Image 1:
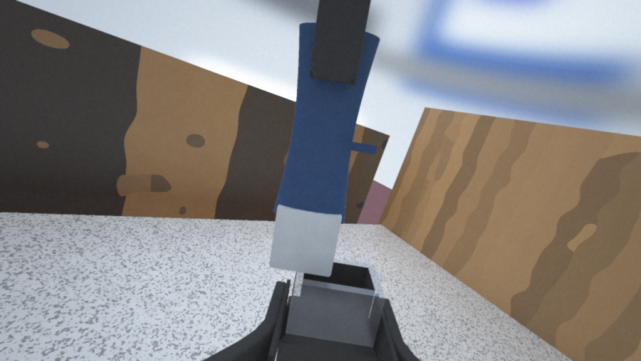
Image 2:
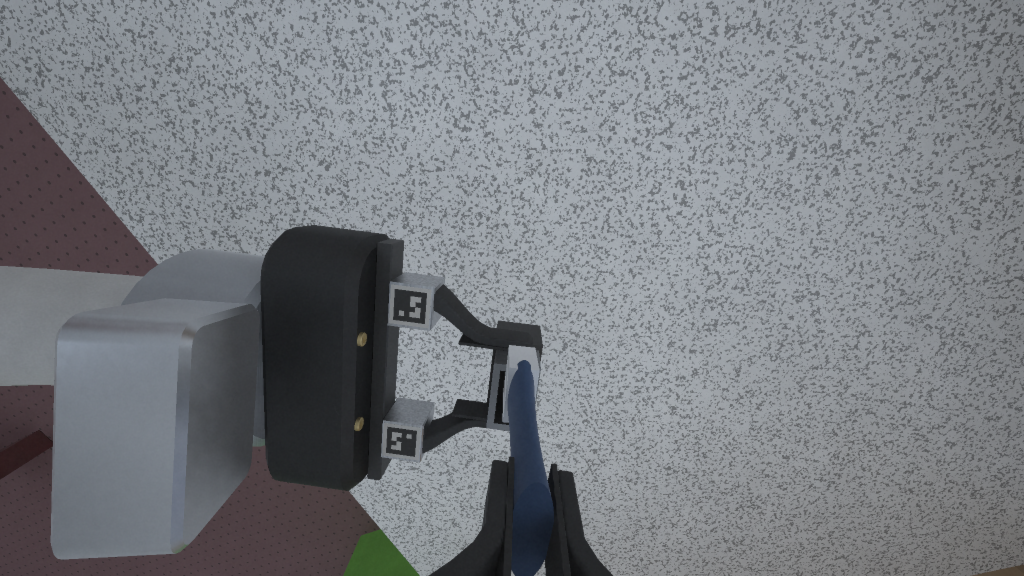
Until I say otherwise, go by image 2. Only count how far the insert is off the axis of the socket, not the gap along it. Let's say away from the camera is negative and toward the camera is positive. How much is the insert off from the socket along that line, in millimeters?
+12.1 mm
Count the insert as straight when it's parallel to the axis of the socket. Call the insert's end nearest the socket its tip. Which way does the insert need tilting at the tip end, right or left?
Right
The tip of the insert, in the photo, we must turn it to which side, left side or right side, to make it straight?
right
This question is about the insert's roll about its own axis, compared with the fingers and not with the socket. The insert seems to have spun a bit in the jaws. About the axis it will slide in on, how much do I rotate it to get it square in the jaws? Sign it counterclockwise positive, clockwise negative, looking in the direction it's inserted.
-3°
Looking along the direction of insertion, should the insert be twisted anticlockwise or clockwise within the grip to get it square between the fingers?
clockwise
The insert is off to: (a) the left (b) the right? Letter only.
b
